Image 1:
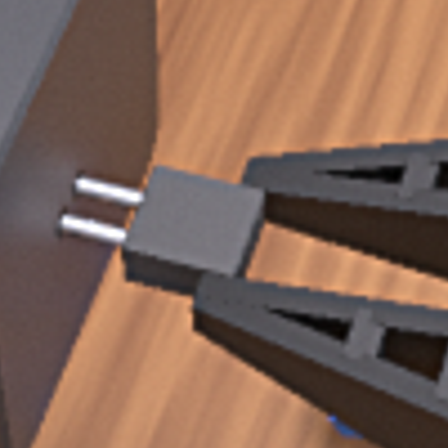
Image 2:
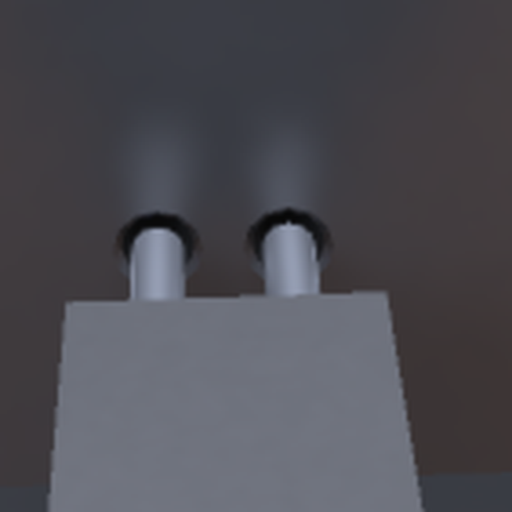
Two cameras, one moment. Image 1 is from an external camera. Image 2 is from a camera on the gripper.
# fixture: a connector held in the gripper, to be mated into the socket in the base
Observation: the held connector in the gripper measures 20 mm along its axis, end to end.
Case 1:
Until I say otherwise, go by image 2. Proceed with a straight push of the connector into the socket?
Yes. It's lined up and straight, so slide it straight in.
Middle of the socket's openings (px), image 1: [70, 204]
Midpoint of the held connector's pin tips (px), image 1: [71, 204]
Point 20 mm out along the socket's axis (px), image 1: [251, 252]
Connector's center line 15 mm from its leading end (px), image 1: [207, 239]
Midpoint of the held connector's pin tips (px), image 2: [223, 248]
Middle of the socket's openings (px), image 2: [223, 248]
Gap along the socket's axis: 0.2 mm
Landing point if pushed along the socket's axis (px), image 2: [223, 246]
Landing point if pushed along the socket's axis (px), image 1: [70, 204]
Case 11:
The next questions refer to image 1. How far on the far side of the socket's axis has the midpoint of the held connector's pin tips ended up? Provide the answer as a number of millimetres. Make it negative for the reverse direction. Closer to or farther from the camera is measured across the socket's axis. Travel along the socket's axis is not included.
-0.1
